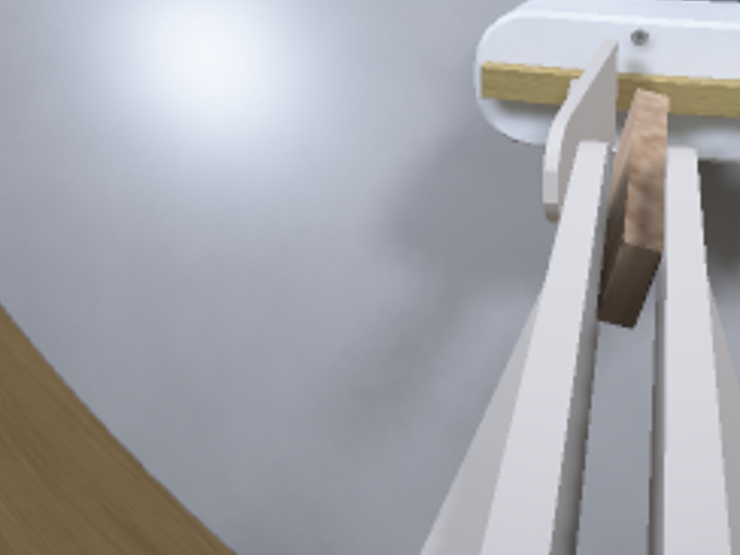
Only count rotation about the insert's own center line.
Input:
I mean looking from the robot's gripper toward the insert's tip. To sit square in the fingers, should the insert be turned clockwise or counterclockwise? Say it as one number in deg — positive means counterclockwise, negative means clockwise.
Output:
+13
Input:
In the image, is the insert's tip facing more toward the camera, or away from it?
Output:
away
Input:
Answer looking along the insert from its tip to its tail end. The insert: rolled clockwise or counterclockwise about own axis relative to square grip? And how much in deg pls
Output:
counterclockwise, 13°
